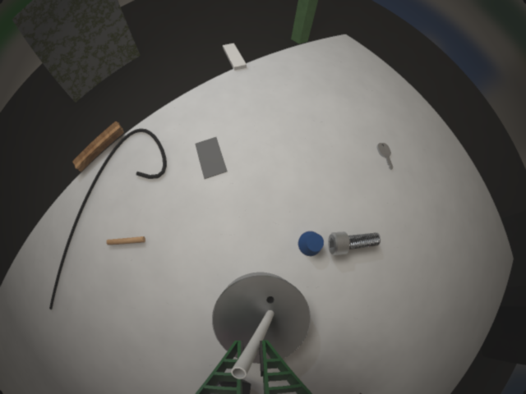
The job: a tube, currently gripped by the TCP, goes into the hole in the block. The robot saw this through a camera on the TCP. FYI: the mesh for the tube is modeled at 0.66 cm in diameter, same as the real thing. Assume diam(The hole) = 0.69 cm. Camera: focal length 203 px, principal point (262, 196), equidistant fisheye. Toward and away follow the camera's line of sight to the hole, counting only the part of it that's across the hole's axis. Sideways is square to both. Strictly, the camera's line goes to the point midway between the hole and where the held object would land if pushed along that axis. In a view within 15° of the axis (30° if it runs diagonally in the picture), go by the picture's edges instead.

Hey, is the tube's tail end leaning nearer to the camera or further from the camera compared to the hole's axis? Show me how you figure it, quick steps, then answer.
Tip at (270, 313)
50 mm back along its center line: (260, 333)
If it were straight, that would be at (277, 333)
The difference has a component of 5.5 px nearer to the camera
At about 1.35 px/mm, that's 5.5 / 1.35 = 4.1 mm
Its tail end leans asin(4.1 / 50) = 5° that way, so its tip points further from the camera
Answer: Nearer
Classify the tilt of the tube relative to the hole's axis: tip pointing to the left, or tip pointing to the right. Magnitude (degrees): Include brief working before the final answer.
Tip at (270, 313)
50 mm back along its center line: (260, 333)
If it were straight, that would be at (277, 333)
The difference has a component of 15.6 px to the left
At about 1.55 px/mm, that's 15.6 / 1.55 = 10.1 mm
Its tail end leans asin(10.1 / 50) = 12° that way, so its tip points to the right
Answer: 12° right
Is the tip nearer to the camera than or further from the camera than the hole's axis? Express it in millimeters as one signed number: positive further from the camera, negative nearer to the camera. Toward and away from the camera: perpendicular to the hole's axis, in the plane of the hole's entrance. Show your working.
Tip at (270, 313), hole at (270, 299)
Gap along the axis ≈ 0.9 mm
Pushed straight in, it lands at (270, 313)
Its miss has a component of 12.6 px further from the camera
Scale that way ≈ 1.06 px/mm
Offset = 12.6 / 1.06 = 11.9 mm
Answer: 11.9
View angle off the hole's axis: 14°
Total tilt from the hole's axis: 12°
